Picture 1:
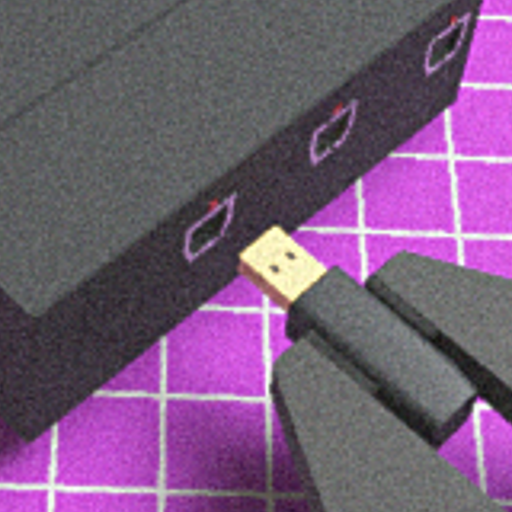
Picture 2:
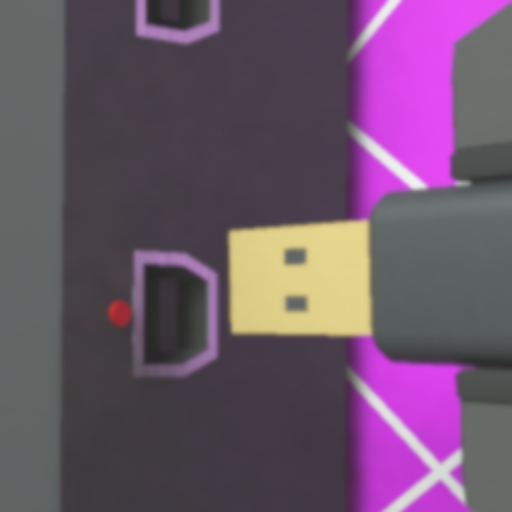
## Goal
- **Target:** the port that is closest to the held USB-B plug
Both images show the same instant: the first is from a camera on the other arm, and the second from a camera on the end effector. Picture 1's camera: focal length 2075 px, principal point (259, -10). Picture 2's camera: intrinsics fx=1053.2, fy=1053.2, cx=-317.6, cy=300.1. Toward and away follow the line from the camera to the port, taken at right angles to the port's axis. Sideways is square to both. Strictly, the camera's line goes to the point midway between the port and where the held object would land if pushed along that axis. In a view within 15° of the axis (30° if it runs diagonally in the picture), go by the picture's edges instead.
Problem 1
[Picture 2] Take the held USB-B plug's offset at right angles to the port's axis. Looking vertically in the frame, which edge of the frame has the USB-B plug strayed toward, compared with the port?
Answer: The top edge
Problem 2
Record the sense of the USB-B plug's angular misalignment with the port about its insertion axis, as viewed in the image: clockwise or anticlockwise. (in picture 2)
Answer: anticlockwise
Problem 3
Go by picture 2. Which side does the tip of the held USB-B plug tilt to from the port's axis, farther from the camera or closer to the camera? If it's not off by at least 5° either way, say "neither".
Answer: neither
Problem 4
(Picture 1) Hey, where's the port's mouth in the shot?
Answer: (208, 230)
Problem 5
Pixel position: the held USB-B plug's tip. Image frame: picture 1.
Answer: (255, 252)
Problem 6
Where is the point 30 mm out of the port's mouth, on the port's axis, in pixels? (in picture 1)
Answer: (345, 350)
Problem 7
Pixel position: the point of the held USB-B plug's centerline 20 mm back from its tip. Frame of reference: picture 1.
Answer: (347, 331)
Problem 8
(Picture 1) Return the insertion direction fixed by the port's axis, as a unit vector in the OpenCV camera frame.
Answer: [-0.71, -0.56, 0.41]
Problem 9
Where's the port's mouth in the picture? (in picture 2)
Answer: (176, 314)
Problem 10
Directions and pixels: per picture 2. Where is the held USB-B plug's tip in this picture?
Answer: (259, 281)
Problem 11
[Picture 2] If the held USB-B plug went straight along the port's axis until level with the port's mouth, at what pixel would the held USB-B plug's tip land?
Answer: (177, 283)
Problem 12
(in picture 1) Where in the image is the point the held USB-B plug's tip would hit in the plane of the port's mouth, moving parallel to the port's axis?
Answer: (220, 222)
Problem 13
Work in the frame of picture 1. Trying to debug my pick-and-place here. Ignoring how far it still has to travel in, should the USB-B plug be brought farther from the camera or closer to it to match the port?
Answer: Closer
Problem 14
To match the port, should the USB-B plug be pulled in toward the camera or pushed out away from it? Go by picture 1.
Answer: Pulled in
